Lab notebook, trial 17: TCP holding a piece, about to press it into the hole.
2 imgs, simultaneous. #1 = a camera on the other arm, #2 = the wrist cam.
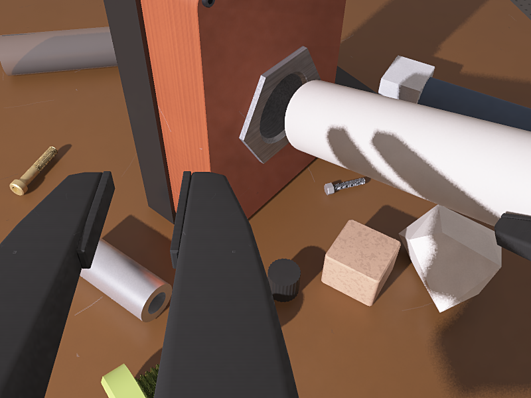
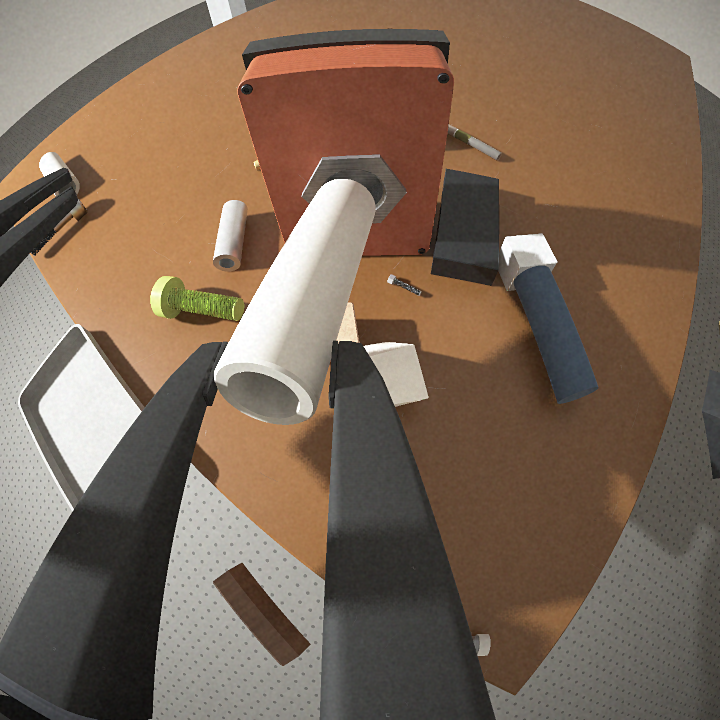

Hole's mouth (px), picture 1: (284, 108)
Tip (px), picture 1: (312, 116)
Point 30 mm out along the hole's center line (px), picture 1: (334, 135)
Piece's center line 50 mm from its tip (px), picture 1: (397, 143)
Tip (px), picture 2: (344, 206)
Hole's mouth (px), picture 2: (353, 193)
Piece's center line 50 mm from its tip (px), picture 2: (321, 256)
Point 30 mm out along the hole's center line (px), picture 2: (353, 231)
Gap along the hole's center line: 19.1 mm
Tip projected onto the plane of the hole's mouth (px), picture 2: (345, 183)
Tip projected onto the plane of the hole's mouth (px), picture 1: (279, 99)

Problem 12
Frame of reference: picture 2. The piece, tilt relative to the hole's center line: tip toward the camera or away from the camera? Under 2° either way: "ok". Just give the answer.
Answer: Away

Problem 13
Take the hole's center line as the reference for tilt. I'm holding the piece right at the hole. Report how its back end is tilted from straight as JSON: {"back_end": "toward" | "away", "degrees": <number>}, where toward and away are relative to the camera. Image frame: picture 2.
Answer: {"back_end": "toward", "degrees": 18}

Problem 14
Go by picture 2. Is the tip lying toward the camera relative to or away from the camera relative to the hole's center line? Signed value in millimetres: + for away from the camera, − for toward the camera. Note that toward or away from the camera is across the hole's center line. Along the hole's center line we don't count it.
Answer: -7.8

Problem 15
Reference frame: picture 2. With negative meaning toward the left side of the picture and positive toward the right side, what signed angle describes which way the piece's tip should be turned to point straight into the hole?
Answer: -11°

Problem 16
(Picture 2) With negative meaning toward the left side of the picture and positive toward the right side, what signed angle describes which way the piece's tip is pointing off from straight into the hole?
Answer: +11°
